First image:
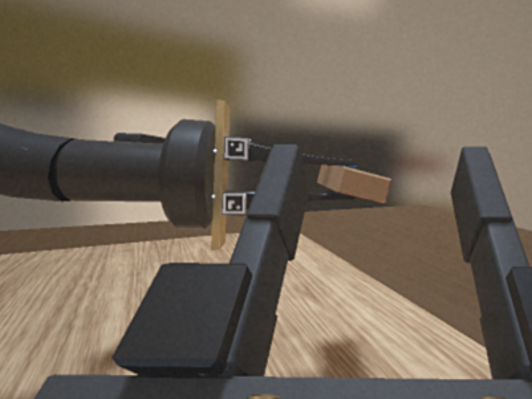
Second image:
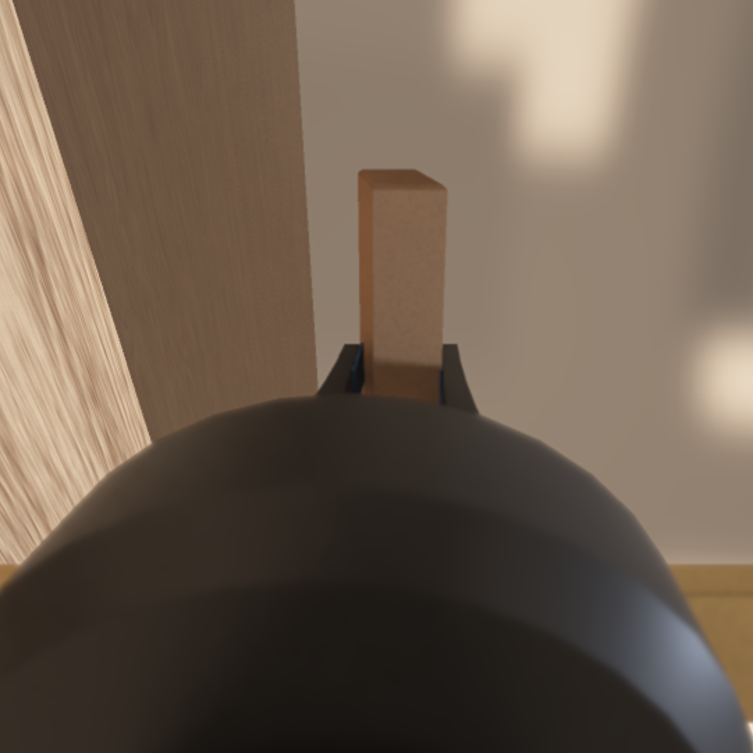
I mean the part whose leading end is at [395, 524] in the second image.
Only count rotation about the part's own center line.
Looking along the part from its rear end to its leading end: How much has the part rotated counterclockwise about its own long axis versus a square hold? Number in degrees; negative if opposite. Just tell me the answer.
12
